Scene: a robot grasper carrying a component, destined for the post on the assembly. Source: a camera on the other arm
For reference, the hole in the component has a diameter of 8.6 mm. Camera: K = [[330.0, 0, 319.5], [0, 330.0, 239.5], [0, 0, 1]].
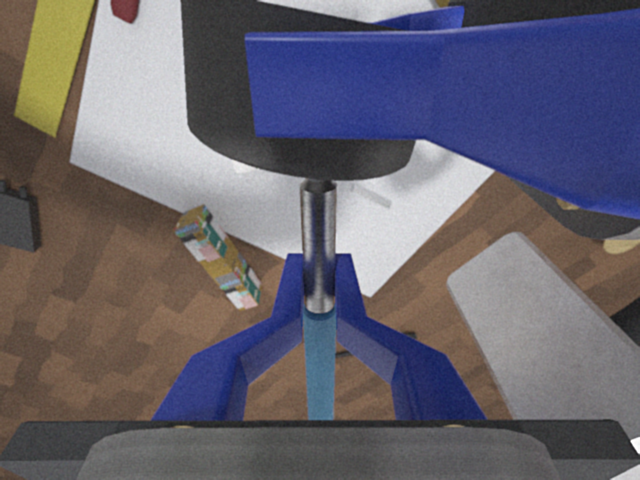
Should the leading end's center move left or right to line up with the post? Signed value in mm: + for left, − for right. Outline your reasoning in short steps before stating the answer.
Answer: Leading end at (303, 135), post at (318, 177)
Gap along the axis ≈ 8.6 mm
Pushed straight on, it lands at (304, 177)
Its miss has a component of 13.7 px left
Scale that way ≈ 4.76 px/mm
Offset = 13.7 / 4.76 = 2.9 mm
So: -2.9
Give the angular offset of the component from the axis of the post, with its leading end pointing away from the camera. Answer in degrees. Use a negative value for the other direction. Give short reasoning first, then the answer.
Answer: If it were straight, the component would be seen about 73° from end-on
It's seen about 73° from end-on
Its rear end leans 73 - 73 = 0°
So: 0
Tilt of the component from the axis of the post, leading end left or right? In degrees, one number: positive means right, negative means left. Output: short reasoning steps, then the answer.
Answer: Leading end at (303, 135)
10 mm back along its center line: (310, 80)
If it were straight, that would be at (300, 79)
The difference has a component of 9.6 px right
At about 5.61 px/mm, that's 9.6 / 5.61 = 1.7 mm
Its rear end leans asin(1.7 / 10) = 10° that way, so its leading end points left
So: -10
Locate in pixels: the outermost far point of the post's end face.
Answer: (317, 172)
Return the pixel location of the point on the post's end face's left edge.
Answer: (307, 177)
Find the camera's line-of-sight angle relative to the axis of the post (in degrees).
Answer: 66
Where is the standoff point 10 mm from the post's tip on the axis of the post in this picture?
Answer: (317, 128)
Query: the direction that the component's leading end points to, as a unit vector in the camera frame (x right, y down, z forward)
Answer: [-0.16, 0.82, 0.55]
